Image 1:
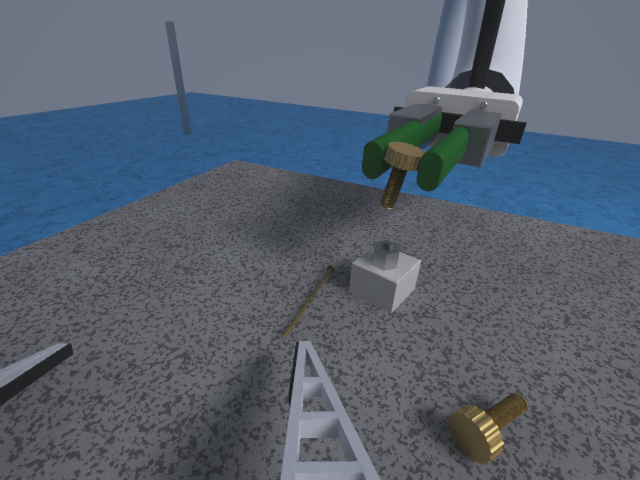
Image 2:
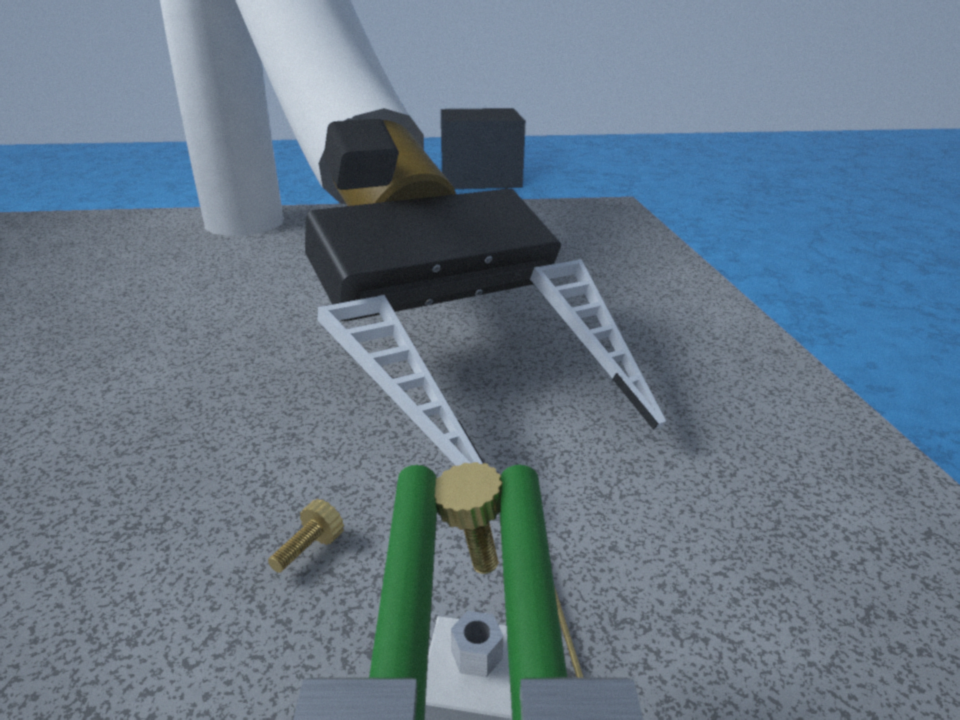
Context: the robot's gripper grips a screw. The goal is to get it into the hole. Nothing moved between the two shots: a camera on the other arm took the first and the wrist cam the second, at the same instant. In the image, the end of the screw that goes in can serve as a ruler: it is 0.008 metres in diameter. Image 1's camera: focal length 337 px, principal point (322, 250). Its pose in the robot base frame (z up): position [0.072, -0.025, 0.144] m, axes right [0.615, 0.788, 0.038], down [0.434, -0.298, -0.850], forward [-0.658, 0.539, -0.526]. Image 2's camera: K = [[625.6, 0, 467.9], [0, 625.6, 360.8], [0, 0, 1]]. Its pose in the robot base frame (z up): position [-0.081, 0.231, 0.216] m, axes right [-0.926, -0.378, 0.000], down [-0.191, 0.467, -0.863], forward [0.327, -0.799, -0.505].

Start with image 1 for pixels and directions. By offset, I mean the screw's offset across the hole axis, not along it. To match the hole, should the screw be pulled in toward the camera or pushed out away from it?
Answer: Pushed out
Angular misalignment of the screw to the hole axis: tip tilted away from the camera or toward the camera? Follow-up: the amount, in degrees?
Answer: Away, 2°
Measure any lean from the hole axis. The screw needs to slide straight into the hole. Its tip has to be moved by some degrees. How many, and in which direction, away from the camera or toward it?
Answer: 2 degrees, toward the camera.
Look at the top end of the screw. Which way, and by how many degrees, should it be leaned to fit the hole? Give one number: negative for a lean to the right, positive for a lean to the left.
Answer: +10°
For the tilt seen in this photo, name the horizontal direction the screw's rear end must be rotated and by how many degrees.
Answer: Left, 10°
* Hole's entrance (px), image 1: (386, 246)
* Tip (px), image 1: (387, 205)
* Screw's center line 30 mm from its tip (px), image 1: (406, 152)
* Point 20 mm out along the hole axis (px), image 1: (391, 216)
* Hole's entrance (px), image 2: (477, 632)
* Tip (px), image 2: (485, 563)
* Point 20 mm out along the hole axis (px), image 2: (477, 588)
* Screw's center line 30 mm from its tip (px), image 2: (467, 489)
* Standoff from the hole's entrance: 27 mm
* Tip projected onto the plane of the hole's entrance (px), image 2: (484, 622)
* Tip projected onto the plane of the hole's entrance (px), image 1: (380, 248)
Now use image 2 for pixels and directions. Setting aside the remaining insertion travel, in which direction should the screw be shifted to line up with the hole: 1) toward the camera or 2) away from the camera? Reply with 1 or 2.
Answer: 1
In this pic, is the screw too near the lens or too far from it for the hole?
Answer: Too far
